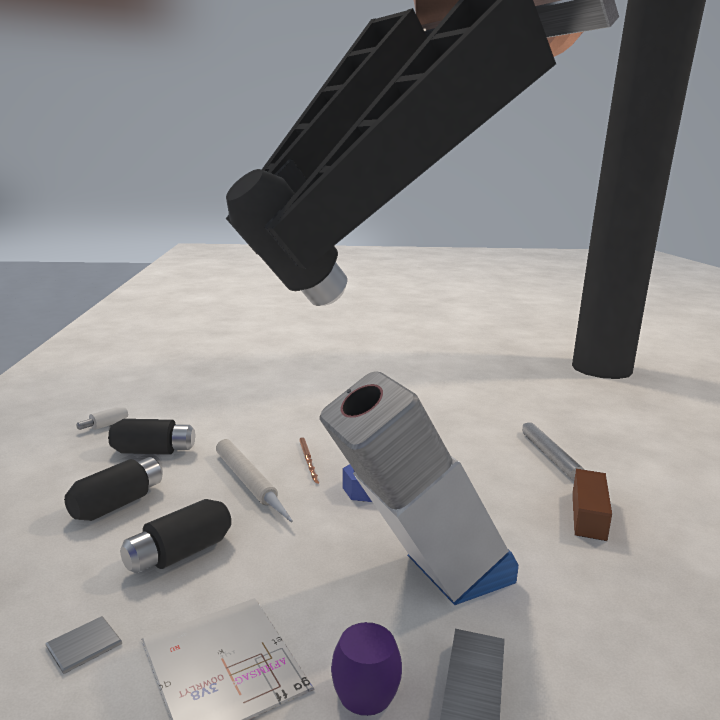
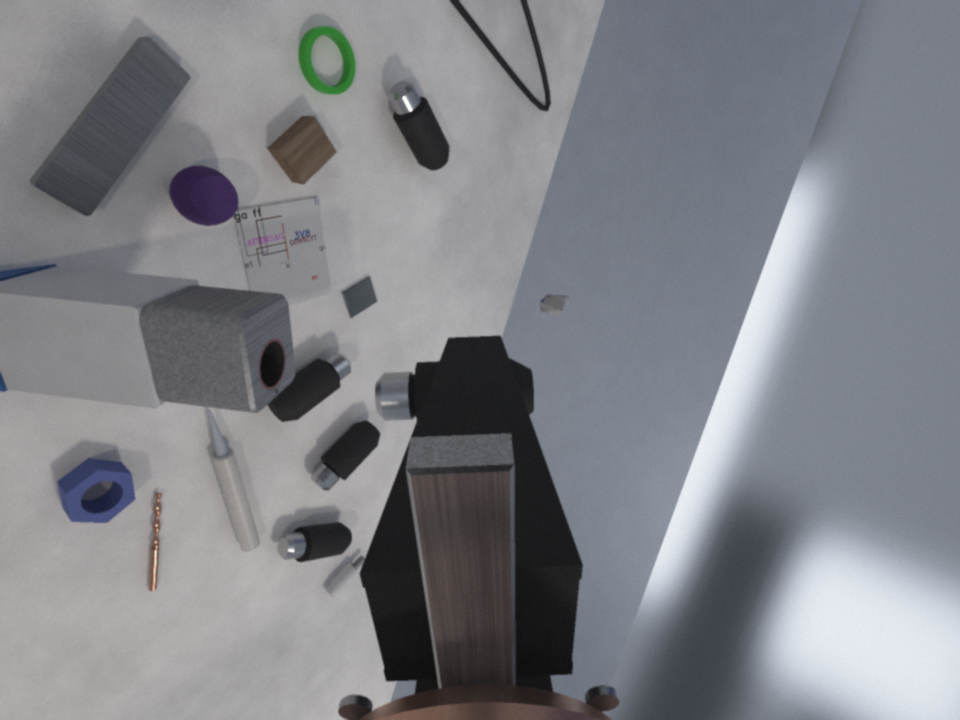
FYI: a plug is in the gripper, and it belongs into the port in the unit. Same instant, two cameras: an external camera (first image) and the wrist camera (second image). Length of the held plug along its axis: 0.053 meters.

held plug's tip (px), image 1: (332, 293)
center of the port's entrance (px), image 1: (361, 400)
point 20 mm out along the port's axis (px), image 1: (339, 364)
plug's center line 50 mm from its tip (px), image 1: (249, 191)
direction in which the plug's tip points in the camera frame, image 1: [0.52, 0.61, 0.60]
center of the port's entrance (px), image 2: (272, 364)
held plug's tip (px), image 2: (378, 396)
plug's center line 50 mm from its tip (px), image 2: (523, 391)
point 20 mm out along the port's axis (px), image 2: (323, 370)
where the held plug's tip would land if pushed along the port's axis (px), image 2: (255, 382)
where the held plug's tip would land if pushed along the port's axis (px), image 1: (383, 380)

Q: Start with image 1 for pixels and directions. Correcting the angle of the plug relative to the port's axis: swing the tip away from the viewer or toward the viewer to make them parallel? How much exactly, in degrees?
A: toward, 7.2 deg

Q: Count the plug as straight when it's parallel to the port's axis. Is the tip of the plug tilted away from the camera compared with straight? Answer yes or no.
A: yes

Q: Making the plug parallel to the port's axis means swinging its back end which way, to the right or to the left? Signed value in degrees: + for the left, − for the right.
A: -7.7

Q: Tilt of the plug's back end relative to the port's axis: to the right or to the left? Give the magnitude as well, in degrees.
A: left, 7.7 deg

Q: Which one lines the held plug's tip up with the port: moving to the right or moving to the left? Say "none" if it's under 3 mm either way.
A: left

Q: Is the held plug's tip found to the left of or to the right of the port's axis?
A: right

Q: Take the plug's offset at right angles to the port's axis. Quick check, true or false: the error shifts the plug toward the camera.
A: False

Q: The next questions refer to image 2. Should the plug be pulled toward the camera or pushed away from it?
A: pushed

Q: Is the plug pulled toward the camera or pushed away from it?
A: pulled
